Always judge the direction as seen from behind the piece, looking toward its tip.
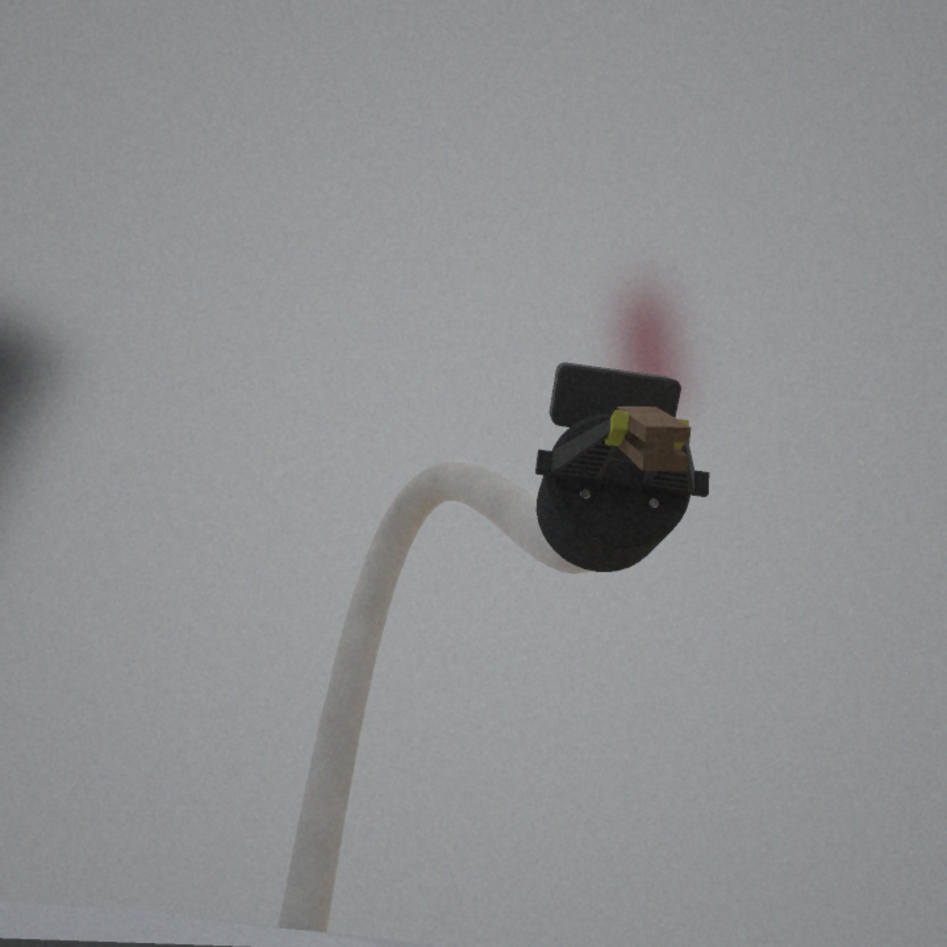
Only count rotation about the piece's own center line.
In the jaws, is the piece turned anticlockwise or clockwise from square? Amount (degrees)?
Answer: 6° clockwise
